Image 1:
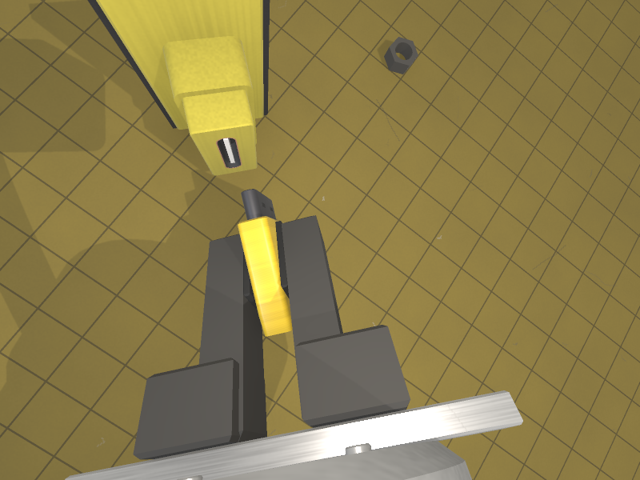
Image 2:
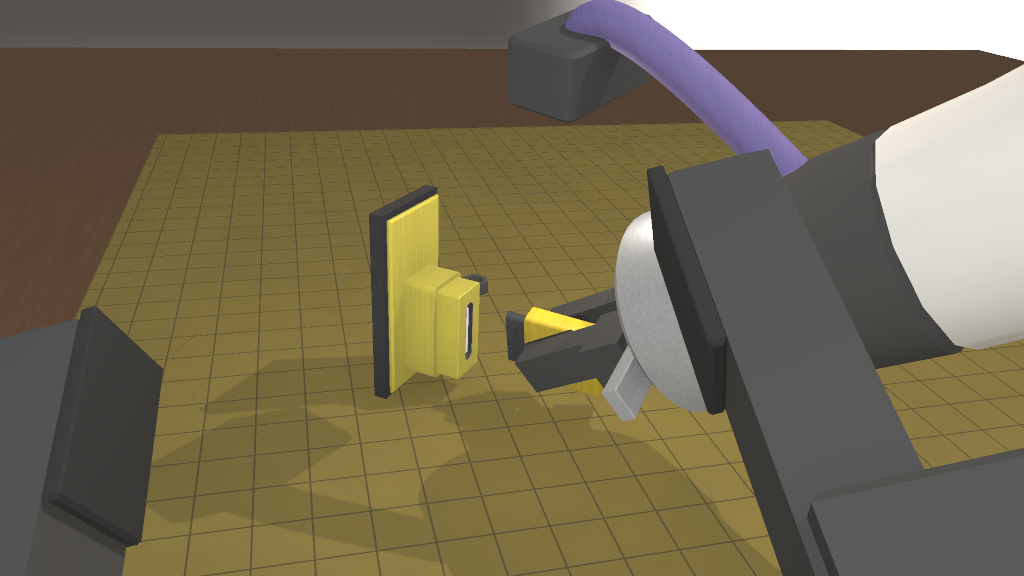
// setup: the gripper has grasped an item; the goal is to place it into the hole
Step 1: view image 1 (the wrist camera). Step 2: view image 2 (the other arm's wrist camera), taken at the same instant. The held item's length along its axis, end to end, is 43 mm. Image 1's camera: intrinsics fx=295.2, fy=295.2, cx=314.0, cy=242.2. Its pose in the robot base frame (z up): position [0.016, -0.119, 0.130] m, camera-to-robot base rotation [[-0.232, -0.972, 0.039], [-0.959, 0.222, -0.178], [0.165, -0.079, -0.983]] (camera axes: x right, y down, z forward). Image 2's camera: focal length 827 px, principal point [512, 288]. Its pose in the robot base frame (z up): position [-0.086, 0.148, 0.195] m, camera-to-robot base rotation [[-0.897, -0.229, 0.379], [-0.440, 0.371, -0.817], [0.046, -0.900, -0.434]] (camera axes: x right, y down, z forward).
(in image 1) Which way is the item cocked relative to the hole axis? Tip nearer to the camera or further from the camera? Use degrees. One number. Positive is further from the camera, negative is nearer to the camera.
-1
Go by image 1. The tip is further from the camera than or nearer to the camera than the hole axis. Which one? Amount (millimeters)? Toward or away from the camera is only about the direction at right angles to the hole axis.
further, 0.4 mm
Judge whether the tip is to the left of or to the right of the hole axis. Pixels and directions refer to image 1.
right
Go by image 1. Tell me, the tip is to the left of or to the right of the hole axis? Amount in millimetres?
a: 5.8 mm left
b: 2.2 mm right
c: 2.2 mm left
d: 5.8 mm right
d
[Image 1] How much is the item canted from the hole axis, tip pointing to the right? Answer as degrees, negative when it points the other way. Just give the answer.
0
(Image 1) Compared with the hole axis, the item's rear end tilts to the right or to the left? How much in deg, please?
0°
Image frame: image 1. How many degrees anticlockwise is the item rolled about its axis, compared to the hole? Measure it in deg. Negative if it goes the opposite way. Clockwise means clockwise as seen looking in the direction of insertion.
14
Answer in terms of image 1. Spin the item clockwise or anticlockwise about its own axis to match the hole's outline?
clockwise
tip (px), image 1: [257, 196]
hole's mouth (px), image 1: [230, 154]
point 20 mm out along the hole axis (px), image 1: [243, 212]
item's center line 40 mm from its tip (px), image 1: [284, 311]
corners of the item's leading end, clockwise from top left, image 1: [238, 191], [254, 187], [272, 200], [260, 203]
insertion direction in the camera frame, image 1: [-0.23, -0.97, 0.04]
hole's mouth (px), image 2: [468, 331]
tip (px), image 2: [509, 335]
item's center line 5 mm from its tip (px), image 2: [520, 339]
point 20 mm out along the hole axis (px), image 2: [512, 343]
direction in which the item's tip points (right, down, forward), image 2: [-0.90, -0.24, 0.37]
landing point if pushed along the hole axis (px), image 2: [475, 326]
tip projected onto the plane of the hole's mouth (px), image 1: [247, 152]
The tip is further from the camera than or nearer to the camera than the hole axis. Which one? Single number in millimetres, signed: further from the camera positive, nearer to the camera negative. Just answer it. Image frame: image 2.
5.2
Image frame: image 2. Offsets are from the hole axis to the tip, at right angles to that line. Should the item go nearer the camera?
Yes
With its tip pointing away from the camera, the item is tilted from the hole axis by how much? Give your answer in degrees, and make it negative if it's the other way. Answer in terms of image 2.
-1
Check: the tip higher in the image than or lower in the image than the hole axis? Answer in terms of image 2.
higher
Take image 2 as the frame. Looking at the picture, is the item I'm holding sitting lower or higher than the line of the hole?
higher
